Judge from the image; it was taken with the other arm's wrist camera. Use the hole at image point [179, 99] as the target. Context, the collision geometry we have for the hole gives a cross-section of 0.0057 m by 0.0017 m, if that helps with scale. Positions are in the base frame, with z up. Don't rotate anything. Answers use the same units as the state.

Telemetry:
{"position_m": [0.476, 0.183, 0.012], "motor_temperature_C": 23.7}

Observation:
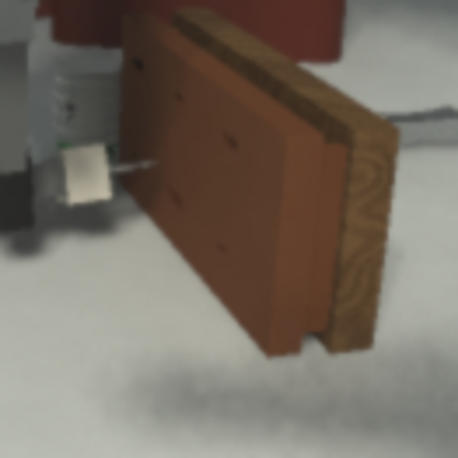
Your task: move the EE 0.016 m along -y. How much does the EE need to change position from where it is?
[0.000, -0.016, 0.000]

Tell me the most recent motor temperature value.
23.7 C
